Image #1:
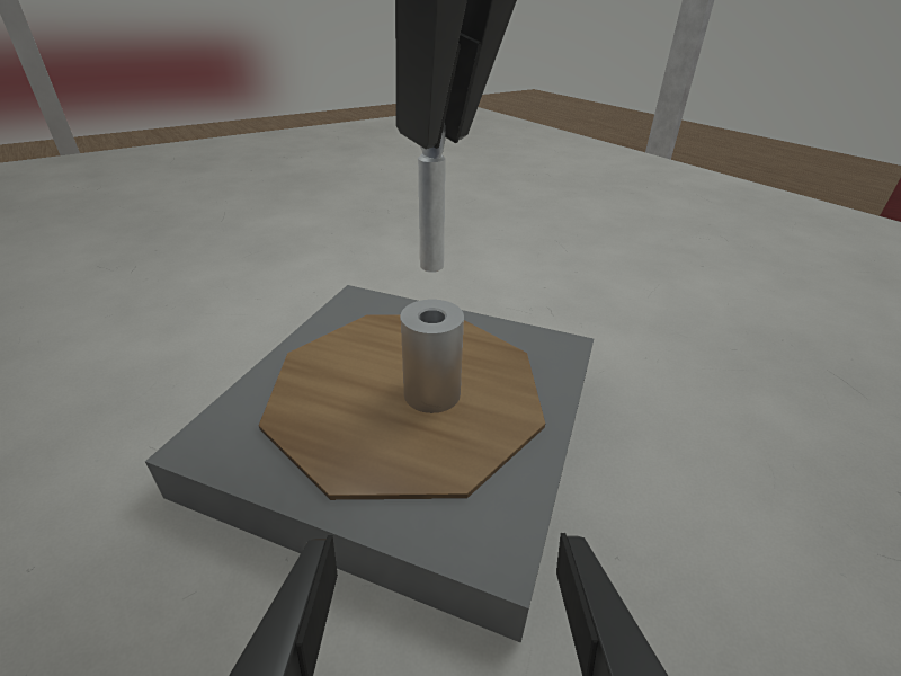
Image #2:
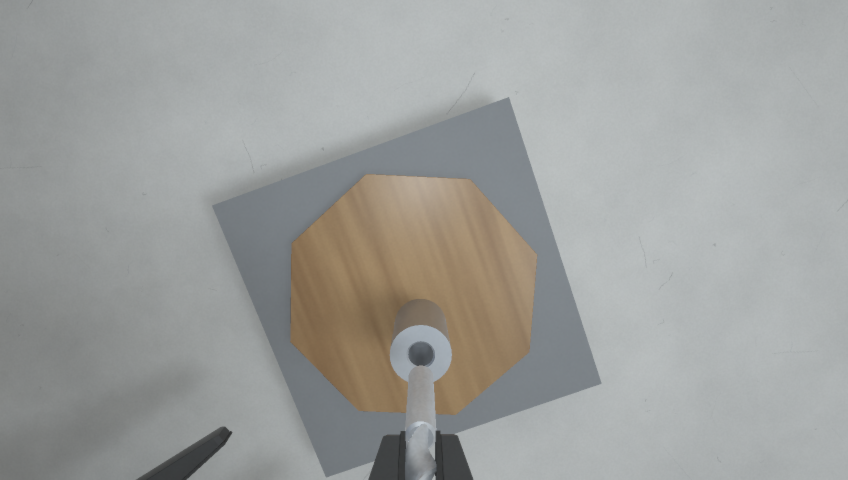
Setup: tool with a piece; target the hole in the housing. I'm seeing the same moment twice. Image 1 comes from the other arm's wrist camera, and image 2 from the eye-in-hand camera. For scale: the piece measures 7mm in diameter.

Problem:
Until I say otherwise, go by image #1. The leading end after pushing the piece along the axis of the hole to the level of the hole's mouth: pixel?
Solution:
(431, 315)
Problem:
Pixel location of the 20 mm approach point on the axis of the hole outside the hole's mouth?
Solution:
(432, 256)
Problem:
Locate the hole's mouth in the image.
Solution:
(432, 315)
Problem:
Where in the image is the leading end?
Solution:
(431, 267)
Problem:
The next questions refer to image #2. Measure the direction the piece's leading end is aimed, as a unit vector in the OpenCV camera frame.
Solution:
[0.00, -0.14, 0.99]
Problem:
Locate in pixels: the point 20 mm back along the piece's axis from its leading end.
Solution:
(420, 411)
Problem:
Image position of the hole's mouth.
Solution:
(420, 355)
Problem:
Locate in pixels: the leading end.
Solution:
(420, 376)
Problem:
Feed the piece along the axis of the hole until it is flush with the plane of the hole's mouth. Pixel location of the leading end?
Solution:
(420, 354)
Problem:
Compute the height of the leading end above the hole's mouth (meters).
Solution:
0.0163
